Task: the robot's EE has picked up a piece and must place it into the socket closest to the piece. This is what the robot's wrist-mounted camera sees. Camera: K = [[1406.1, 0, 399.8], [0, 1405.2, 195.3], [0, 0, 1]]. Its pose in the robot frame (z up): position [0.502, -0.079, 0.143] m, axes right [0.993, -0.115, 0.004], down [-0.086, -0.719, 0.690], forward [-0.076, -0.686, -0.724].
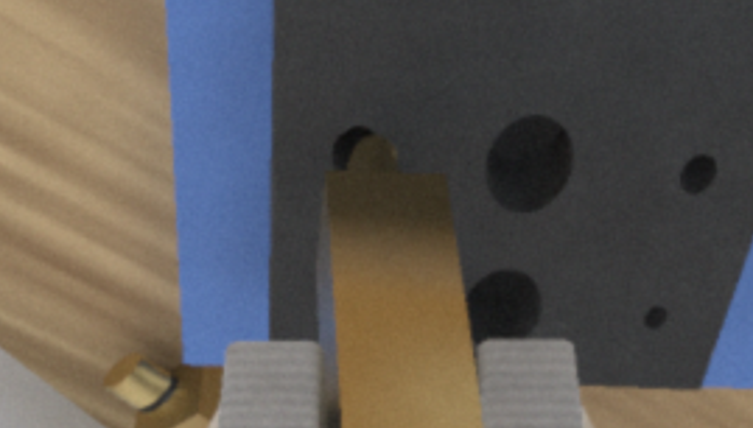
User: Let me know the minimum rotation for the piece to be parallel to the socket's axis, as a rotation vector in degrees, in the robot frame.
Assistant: [-1, -4, 0]

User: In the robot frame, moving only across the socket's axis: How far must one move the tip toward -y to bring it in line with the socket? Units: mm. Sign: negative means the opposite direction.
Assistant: +1.9
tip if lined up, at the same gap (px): (357, 177)
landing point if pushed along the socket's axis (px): (373, 141)
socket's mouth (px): (357, 156)

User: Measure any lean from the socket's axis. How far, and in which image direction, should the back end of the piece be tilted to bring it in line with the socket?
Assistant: 4.4° to the left

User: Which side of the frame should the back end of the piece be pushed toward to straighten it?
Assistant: Left
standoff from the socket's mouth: 3.1 mm
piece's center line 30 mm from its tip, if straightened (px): (369, 404)

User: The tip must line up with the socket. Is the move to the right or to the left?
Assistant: left

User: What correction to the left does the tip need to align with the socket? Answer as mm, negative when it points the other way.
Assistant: +1.5

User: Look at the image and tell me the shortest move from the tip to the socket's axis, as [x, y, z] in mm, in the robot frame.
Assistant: [-1.8, -1.9, 0.0]
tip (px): (372, 162)

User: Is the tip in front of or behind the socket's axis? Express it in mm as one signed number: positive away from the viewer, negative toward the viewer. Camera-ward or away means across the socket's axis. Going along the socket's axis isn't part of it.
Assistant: -2.1

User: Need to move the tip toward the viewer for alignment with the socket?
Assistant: no
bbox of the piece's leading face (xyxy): [348, 133, 397, 189]

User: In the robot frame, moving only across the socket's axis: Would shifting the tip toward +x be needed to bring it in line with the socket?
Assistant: no

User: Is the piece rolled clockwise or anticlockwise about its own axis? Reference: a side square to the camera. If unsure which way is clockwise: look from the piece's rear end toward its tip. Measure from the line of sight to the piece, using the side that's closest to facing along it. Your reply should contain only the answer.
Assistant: clockwise
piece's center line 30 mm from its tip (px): (397, 405)
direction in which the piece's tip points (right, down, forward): [-0.08, -0.69, 0.72]
